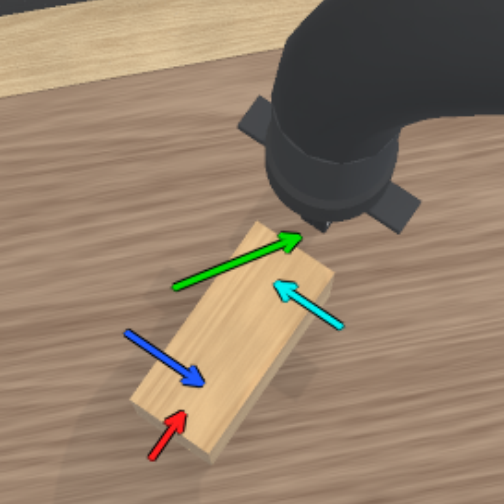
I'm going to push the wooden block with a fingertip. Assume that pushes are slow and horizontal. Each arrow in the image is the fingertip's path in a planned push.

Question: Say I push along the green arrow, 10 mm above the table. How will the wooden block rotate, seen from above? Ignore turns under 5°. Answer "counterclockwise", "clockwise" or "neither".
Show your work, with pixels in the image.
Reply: The push goes from (175, 287) to (297, 237).
In the image, it goes mostly right.
The center of mass is at (233, 345). Projected to the push's height, it's at (234, 352).
The push's line passes above the center of mass.
Pushing right, above the center of mass, turns it clockwise.
Answer: clockwise
